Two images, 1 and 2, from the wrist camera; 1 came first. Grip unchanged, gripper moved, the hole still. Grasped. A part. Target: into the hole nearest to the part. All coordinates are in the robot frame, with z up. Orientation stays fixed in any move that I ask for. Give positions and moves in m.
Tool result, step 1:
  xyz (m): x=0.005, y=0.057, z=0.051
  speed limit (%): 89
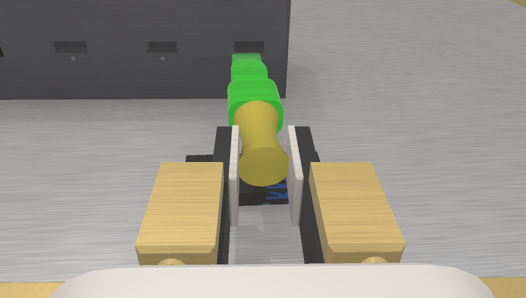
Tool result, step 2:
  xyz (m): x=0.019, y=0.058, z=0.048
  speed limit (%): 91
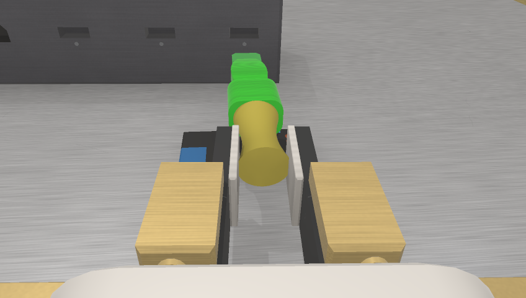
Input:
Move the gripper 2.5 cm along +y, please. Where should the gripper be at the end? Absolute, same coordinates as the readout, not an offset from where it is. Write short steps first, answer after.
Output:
Now at x=0.019, y=0.058, z=0.048
Move by x=0.000, y=0.025, z=0.000
x: 0.019 + 0.000 = 0.019
y: 0.058 + 0.025 = 0.083
z: 0.048 + 0.000 = 0.048
Final answer: x=0.019, y=0.083, z=0.048
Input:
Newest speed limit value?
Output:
91%
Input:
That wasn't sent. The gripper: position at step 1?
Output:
x=0.005, y=0.057, z=0.051
